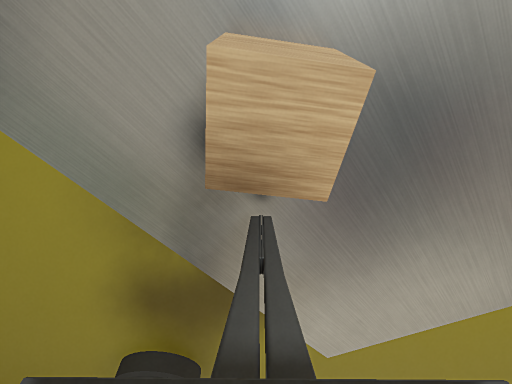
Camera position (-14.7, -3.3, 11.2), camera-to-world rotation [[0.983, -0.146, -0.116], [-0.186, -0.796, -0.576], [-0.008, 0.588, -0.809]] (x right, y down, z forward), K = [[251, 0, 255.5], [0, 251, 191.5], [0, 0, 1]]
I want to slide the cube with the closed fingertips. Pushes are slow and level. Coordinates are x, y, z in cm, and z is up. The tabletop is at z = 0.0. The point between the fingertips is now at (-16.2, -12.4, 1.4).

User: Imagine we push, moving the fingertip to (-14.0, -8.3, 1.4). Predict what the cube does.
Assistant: It slides, and turns counterclockwise by about 15° (seen from above).
